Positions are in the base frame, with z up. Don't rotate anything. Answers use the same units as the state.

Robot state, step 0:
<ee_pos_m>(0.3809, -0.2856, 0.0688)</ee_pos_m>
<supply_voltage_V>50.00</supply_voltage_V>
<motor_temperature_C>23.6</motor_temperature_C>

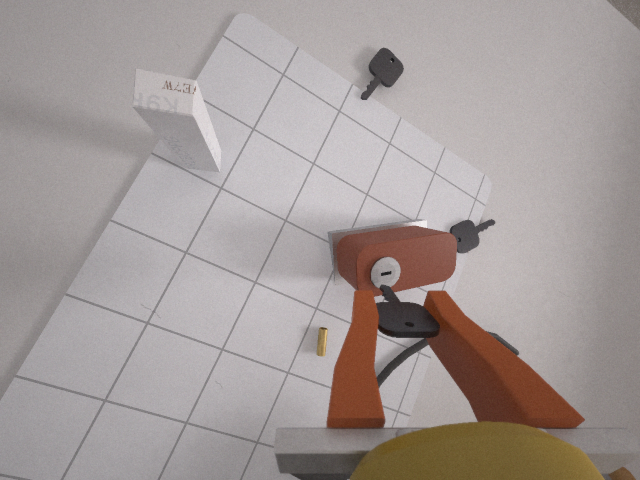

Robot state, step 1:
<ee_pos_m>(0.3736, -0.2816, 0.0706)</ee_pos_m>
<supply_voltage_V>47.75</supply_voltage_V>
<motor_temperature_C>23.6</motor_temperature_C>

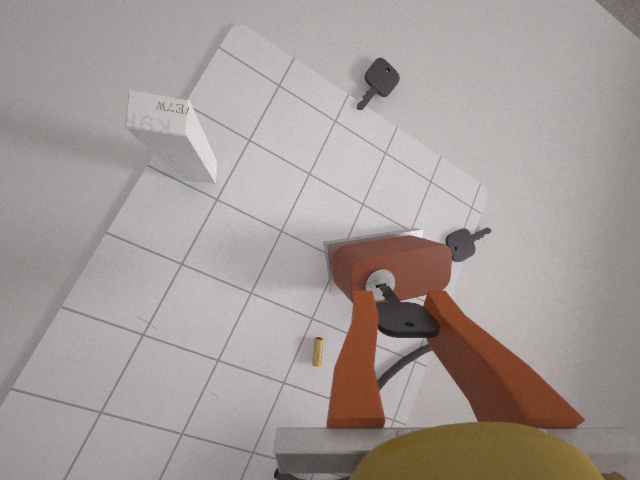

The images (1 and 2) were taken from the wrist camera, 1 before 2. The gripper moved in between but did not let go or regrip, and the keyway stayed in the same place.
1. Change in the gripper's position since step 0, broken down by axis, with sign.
(-0.0073, 0.0040, 0.0018)
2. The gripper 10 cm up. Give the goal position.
(0.3736, -0.2816, 0.1706)
